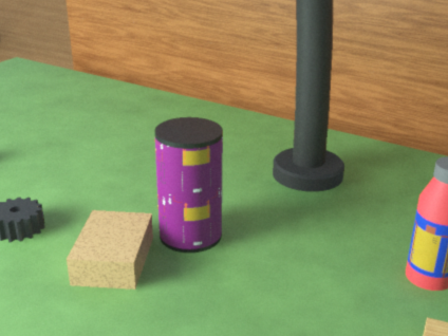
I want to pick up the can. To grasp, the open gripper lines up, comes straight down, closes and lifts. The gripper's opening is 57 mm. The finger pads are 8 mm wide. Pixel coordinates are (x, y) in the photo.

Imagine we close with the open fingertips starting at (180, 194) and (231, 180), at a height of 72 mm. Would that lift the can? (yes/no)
no
